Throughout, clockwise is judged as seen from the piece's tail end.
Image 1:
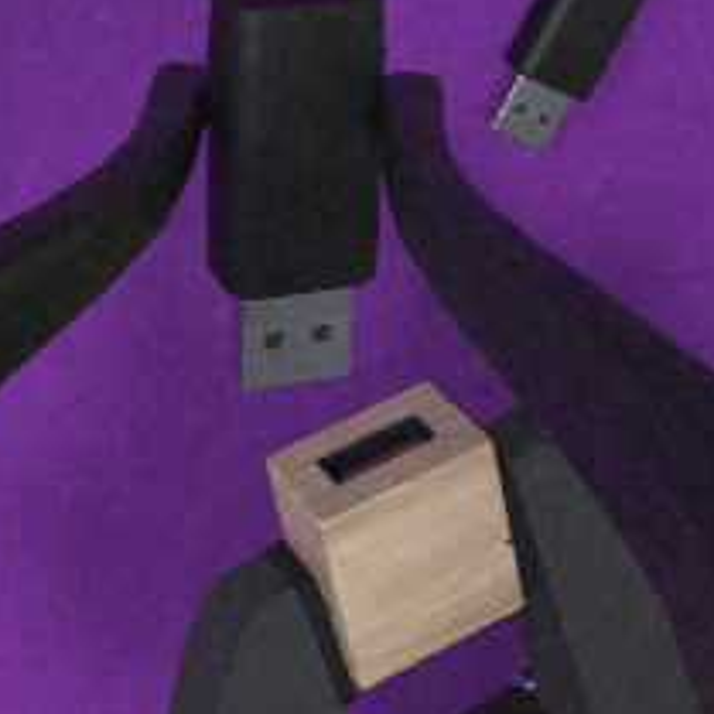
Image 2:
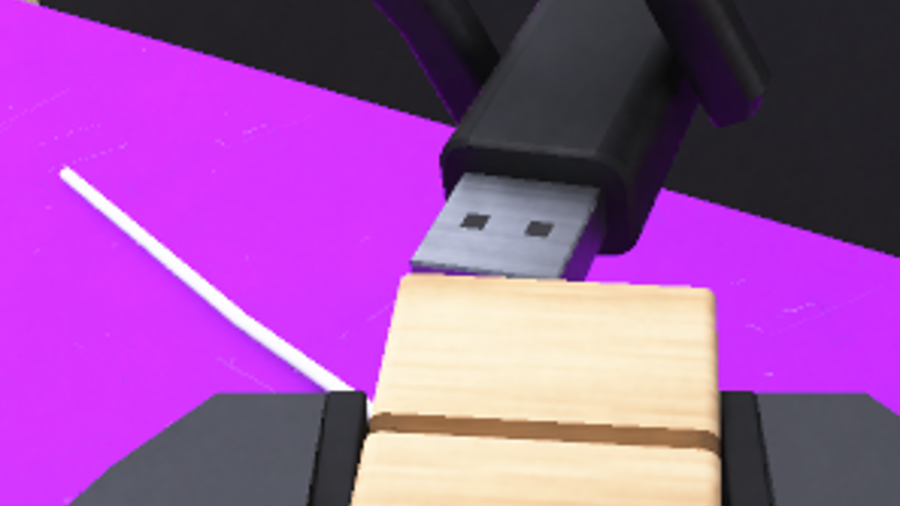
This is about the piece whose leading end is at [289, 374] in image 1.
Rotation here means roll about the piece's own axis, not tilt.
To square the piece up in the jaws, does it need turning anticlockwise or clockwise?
Clockwise
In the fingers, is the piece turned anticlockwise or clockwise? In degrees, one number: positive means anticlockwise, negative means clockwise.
23.5
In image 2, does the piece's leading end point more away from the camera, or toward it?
Toward
